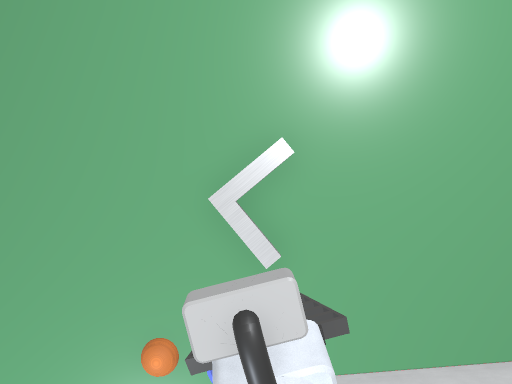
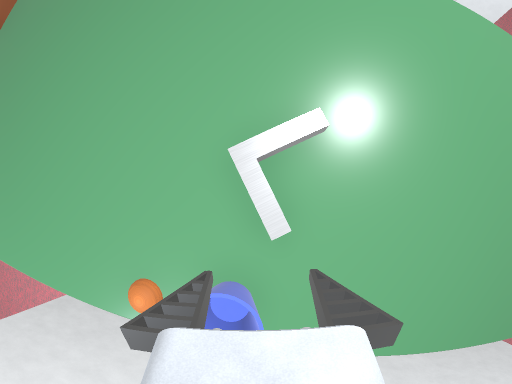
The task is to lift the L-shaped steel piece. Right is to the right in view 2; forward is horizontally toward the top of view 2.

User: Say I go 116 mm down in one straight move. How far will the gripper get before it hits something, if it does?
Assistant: About 90 mm
